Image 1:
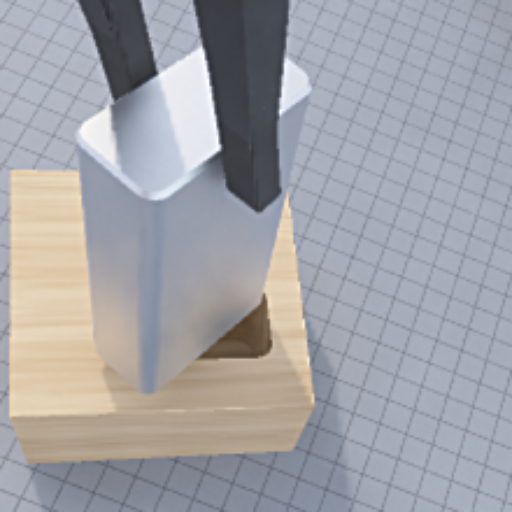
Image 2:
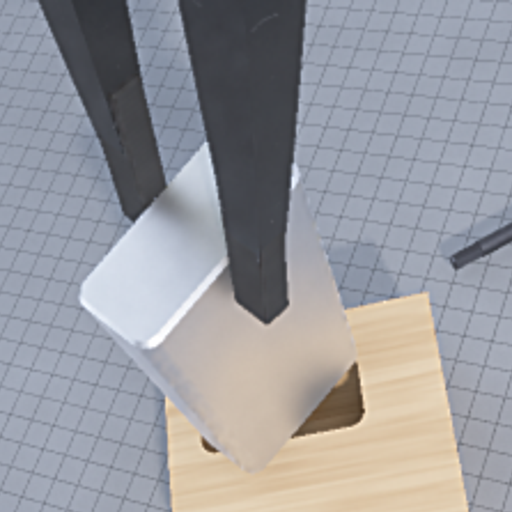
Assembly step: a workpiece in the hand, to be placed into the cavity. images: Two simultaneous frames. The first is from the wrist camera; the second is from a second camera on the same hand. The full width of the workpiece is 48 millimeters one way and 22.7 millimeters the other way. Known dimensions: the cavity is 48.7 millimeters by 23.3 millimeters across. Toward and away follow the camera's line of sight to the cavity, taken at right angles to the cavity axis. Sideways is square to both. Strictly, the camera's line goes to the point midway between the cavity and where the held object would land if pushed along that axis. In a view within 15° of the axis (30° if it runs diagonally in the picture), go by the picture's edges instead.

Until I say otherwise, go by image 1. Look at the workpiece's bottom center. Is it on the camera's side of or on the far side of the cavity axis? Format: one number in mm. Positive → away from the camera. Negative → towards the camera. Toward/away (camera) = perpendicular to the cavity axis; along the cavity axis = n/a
-1.6
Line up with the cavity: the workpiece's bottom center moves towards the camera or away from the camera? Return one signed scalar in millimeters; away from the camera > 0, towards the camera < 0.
+1.6
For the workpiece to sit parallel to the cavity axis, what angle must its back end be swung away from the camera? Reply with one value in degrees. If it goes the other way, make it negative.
-4.3
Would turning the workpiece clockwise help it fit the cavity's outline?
Yes.
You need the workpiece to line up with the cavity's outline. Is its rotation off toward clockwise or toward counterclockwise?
It's off toward counterclockwise.
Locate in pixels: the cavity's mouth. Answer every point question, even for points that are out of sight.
x=185, y=322
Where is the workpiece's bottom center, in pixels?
x=180, y=322
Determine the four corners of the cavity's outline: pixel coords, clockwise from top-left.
x=95, y=287, x=265, y=285, x=273, y=357, x=98, y=362
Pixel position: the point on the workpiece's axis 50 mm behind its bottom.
x=190, y=206
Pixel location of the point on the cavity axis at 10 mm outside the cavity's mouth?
x=186, y=305
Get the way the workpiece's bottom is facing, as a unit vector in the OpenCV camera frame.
[-0.17, 0.41, 0.89]
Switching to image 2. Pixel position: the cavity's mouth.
x=279, y=403
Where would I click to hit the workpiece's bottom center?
x=281, y=394
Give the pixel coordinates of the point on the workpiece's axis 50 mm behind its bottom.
x=231, y=308
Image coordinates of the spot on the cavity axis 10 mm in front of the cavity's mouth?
x=270, y=387
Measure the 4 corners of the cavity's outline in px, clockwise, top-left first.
x=196, y=385, x=356, y=352, x=366, y=423, x=202, y=455
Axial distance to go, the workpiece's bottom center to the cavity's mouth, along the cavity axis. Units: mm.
2.8 mm
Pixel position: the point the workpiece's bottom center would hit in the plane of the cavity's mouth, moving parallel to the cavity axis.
x=283, y=398
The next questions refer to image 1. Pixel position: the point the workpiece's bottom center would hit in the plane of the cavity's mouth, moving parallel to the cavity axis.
x=180, y=326
